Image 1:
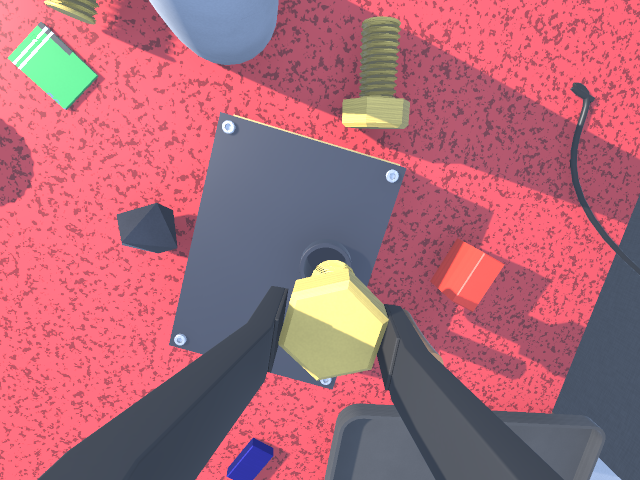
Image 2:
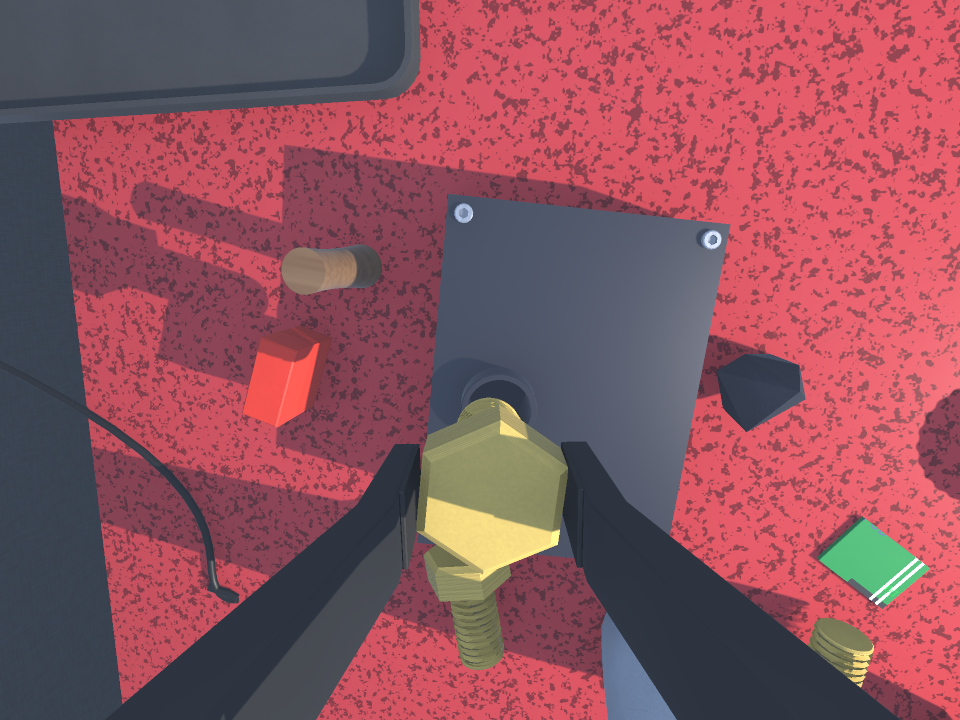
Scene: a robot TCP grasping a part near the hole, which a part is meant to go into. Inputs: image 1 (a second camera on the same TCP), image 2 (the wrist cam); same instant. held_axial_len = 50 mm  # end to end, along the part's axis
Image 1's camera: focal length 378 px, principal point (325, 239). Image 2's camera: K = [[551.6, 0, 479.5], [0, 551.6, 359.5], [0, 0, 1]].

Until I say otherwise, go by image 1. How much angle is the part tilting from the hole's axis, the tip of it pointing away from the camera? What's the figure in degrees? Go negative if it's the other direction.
-0.9
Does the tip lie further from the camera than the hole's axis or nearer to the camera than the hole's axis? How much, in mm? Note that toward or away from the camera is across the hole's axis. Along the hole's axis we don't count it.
0 mm
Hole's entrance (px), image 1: (325, 269)
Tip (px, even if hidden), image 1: (333, 280)
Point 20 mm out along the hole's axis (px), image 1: (324, 282)
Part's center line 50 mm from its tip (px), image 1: (332, 334)
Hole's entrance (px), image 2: (499, 411)
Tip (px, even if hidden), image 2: (488, 427)
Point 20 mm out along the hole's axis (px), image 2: (500, 432)
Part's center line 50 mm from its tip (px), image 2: (491, 503)
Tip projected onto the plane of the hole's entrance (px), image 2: (488, 411)
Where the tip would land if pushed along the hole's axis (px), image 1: (332, 269)
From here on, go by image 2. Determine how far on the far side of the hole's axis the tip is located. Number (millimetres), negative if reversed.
0
